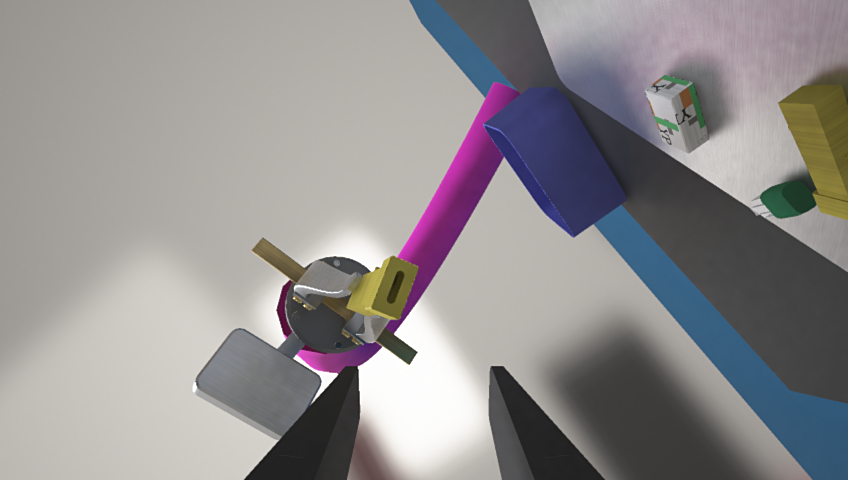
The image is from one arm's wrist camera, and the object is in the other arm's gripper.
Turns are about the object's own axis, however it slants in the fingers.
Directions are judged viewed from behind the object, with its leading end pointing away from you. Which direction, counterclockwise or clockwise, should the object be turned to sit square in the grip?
Counterclockwise

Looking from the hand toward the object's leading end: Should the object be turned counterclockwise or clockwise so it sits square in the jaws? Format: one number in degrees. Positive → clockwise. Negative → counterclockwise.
-14

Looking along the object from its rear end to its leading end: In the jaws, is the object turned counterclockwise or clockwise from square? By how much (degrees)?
14 degrees clockwise

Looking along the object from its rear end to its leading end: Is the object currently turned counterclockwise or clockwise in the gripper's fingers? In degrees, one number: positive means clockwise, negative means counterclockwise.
+14
